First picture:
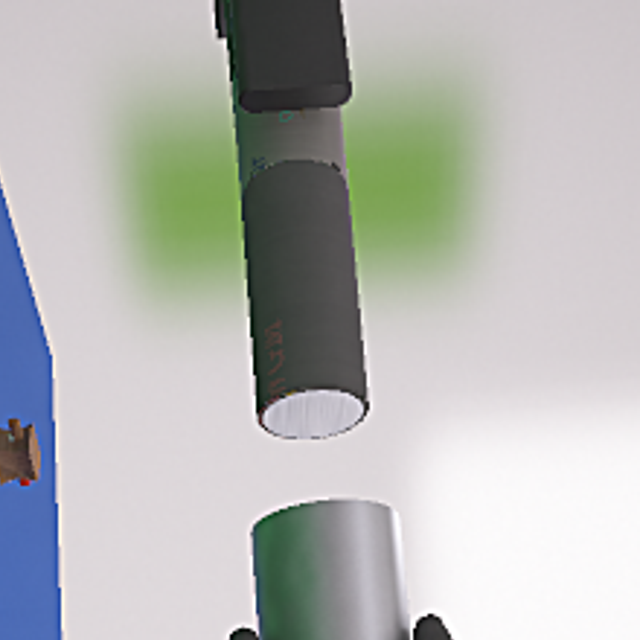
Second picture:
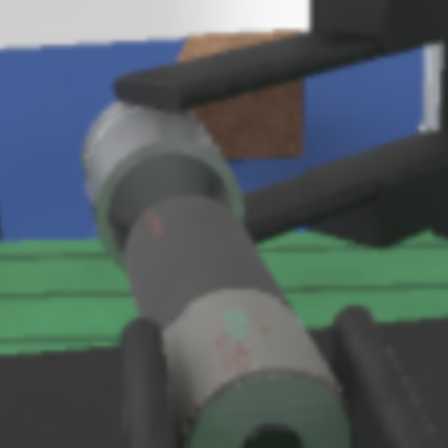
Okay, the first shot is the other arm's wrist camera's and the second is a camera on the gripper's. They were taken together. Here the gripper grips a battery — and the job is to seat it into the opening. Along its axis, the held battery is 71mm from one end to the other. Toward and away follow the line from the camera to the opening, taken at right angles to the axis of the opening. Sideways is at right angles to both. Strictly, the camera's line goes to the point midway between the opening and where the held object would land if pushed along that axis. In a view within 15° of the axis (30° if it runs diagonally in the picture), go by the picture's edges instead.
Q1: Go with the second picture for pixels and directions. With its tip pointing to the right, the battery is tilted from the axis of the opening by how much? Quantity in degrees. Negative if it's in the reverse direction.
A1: -0.1
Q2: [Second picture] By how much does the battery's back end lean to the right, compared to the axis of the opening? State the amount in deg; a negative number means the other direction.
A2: 0.1
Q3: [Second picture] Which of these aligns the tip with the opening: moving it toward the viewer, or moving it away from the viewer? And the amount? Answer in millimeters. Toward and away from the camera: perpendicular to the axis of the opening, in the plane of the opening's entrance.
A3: Toward, 0.4 mm
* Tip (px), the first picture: x=313, y=415
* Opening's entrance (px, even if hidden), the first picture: x=324, y=527
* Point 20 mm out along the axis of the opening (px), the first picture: x=316, y=425
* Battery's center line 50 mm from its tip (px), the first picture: x=292, y=174
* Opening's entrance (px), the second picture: x=170, y=214
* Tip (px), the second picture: x=186, y=255
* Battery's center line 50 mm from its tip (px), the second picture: x=240, y=378
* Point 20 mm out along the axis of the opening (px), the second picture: x=185, y=249
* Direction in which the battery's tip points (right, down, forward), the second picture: [-0.10, -0.45, 0.89]
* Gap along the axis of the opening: 21.9 mm
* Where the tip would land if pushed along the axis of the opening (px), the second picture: x=170, y=216
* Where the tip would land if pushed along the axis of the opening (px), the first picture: x=322, y=528
